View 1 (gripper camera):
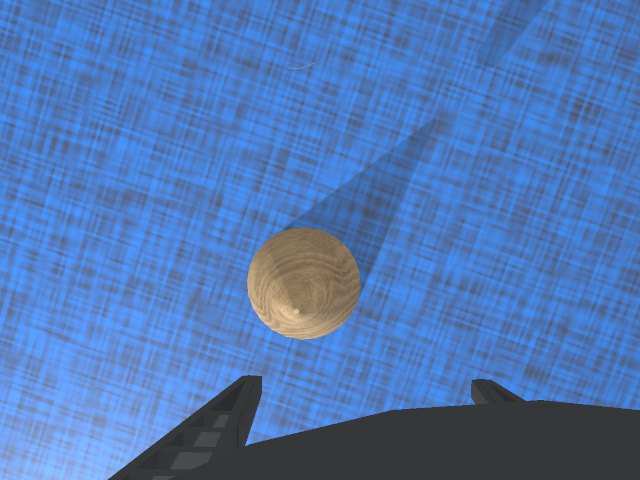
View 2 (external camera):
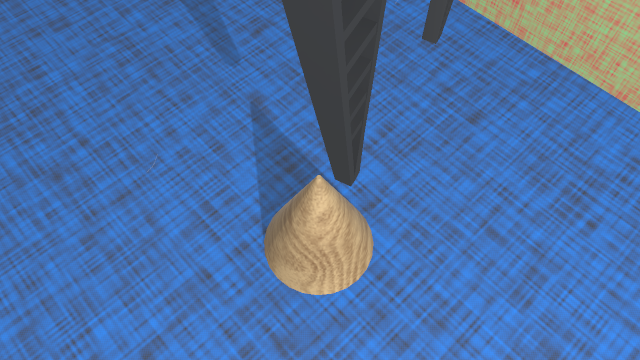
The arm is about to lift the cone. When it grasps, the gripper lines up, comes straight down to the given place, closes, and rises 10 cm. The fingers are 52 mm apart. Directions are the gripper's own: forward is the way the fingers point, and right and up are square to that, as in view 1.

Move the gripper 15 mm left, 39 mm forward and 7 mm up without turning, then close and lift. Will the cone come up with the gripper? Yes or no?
No
